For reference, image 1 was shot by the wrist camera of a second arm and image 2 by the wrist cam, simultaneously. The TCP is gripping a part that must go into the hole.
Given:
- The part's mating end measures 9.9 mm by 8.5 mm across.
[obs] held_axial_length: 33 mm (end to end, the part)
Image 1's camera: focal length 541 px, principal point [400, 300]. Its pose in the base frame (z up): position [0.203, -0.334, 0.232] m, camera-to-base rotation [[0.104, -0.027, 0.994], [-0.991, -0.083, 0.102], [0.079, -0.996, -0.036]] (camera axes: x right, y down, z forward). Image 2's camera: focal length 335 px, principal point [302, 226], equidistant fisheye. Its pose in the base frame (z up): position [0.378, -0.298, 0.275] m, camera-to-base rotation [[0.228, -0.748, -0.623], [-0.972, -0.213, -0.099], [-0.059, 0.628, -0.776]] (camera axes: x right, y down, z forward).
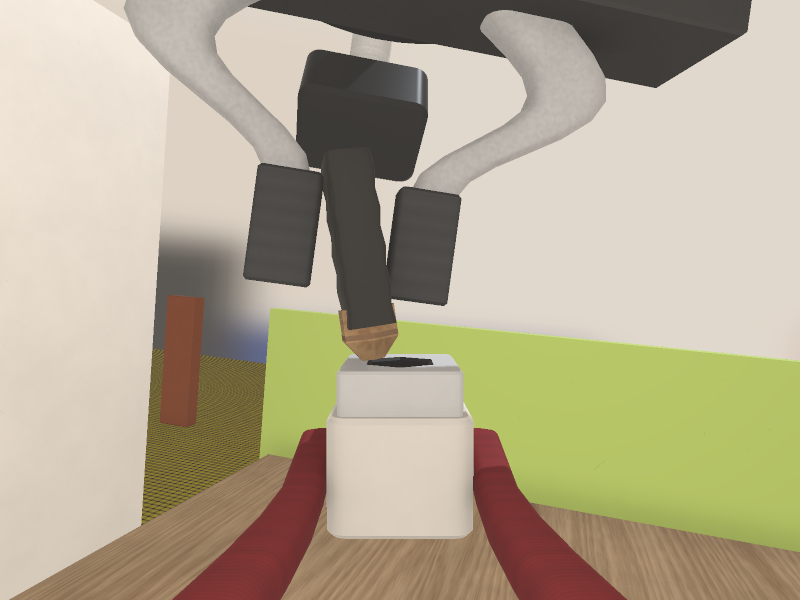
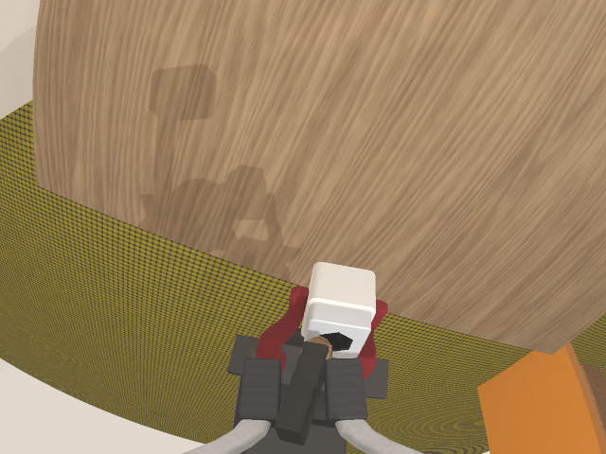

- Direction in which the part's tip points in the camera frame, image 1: [0.14, 0.99, 0.02]
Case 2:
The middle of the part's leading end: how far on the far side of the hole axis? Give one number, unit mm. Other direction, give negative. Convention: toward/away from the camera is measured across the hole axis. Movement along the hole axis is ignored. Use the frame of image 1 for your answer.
+1
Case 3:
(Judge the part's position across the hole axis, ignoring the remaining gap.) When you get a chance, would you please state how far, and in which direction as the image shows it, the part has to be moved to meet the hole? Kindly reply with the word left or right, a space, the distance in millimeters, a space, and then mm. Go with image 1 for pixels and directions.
right 4 mm
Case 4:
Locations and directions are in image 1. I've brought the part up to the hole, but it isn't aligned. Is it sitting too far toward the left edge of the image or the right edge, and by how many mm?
The left edge, 4 mm
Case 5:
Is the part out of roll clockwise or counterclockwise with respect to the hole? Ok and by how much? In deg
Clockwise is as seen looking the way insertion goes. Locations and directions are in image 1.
Counterclockwise, 13°
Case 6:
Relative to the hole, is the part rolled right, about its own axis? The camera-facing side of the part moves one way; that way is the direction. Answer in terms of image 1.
Yes
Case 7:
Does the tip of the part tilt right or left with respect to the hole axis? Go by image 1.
Right
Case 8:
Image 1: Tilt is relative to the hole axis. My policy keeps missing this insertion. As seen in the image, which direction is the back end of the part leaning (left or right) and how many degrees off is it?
Left, 8 degrees
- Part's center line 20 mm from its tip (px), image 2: [303, 395]
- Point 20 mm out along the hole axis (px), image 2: [328, 400]
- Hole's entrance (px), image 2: [334, 342]
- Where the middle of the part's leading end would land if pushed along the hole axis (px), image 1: [372, 361]
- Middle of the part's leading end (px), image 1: [372, 358]
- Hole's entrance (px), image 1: [400, 361]
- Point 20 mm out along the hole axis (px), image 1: [400, 238]
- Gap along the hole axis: 0 mm
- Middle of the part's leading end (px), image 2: [321, 339]
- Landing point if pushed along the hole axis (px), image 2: [321, 338]
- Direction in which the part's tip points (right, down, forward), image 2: [0.27, -0.57, 0.77]
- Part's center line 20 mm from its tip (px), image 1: [355, 237]
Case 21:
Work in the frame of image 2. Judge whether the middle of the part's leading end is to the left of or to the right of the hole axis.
Left
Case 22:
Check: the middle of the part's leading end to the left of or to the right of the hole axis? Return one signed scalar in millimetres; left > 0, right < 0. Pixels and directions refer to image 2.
+4
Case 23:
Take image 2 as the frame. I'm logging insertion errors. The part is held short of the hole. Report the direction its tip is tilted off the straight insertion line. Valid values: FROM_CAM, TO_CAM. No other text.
FROM_CAM
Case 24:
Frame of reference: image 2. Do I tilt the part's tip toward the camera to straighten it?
Yes.
